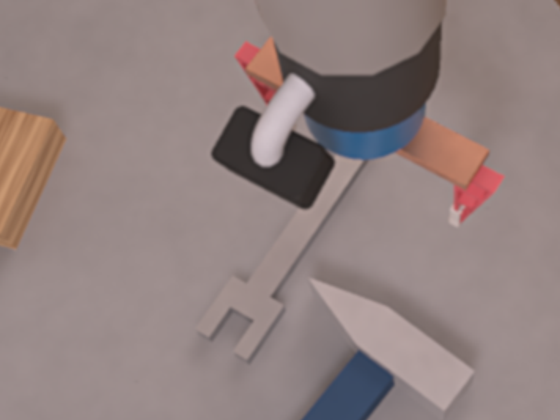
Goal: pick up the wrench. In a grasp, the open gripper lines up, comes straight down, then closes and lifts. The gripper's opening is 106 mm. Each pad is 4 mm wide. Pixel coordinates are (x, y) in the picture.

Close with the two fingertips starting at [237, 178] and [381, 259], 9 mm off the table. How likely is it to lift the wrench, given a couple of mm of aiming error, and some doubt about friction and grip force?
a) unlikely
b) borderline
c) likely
b
